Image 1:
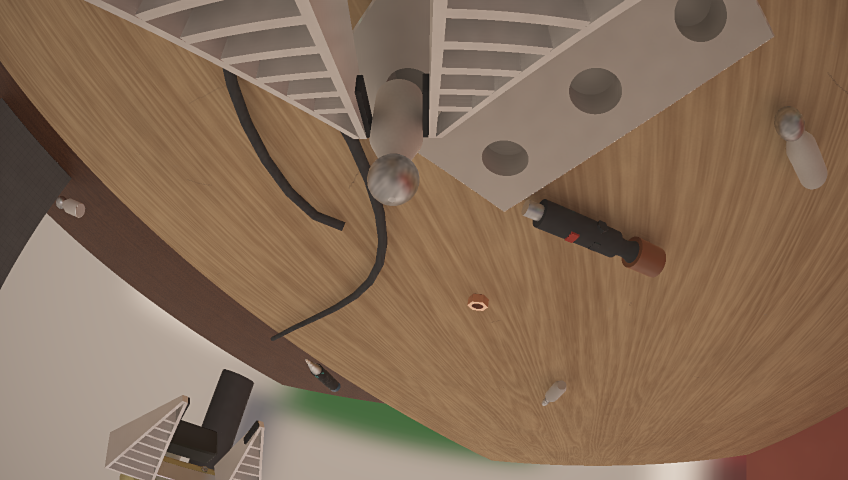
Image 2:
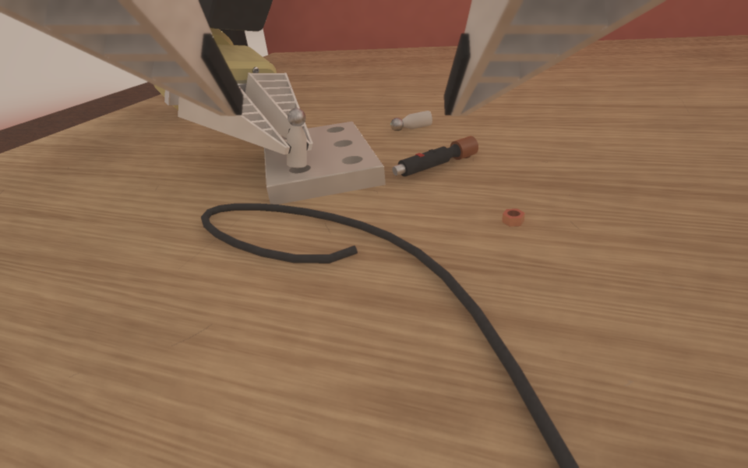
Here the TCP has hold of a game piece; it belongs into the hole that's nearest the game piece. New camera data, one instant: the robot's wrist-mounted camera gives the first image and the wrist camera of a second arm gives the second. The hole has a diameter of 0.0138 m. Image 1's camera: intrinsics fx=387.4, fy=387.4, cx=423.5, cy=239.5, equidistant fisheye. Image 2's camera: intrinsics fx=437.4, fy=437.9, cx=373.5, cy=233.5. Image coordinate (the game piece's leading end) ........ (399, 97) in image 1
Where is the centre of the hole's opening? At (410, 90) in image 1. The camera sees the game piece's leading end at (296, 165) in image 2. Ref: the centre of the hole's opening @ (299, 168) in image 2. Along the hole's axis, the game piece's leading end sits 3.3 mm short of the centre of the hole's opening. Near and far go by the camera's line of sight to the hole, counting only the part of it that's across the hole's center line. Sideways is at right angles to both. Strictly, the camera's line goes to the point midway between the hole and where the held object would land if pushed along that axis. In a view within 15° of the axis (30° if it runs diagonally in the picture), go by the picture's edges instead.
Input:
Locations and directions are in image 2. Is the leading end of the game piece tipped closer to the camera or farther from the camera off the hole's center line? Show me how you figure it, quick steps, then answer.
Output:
If it were straight, the game piece would be seen about 69° from end-on
It's seen about 74° from end-on
Its tail end leans 74 - 69 = 5° farther from the camera, so its leading end points closer to the camera
So: closer

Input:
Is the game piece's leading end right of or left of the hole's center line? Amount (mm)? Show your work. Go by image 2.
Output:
Leading end at (296, 165), hole at (299, 168)
Gap along the axis ≈ 3.3 mm
Pushed straight in, it lands at (297, 170)
Its miss has a component of 2.6 px left
Scale that way ≈ 1.6 px/mm
Offset = 2.6 / 1.6 = 1.6 mm
So: left, 1.6 mm

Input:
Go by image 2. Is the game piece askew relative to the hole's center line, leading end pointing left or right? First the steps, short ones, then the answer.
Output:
Leading end at (296, 165)
30 mm back along its center line: (296, 116)
If it were straight, that would be at (287, 117)
The difference has a component of 9.5 px right
At about 1.71 px/mm, that's 9.5 / 1.71 = 5.6 mm
Its tail end leans asin(5.6 / 30) = 11° that way, so its leading end points left
So: left
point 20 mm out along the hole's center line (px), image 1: (391, 136)
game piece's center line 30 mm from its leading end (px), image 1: (393, 182)
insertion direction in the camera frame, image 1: [0.20, -0.79, 0.58]
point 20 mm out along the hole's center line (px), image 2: (294, 138)
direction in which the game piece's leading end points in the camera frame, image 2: [-0.08, 0.91, 0.41]
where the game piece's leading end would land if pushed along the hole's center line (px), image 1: (402, 90)
